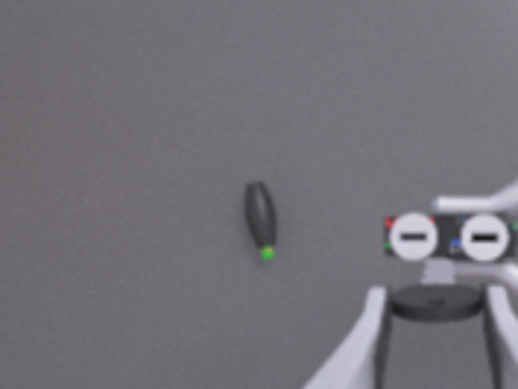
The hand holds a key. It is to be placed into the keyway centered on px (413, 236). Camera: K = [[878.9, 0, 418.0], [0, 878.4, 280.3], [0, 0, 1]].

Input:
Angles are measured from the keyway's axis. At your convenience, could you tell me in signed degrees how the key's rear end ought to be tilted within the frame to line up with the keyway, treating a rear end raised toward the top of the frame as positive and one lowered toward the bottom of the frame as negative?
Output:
+12°

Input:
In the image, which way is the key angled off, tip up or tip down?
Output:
Tip up

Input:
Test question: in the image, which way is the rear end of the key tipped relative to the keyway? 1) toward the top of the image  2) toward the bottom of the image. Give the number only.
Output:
2

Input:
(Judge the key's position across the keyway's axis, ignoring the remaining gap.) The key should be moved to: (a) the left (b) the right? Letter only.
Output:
a

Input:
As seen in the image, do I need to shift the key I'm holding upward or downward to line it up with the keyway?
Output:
upward

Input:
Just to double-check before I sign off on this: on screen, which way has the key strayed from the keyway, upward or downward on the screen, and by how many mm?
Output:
Downward, 6.1 mm

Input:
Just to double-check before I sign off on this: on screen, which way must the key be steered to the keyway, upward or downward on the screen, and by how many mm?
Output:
Upward, 6.1 mm
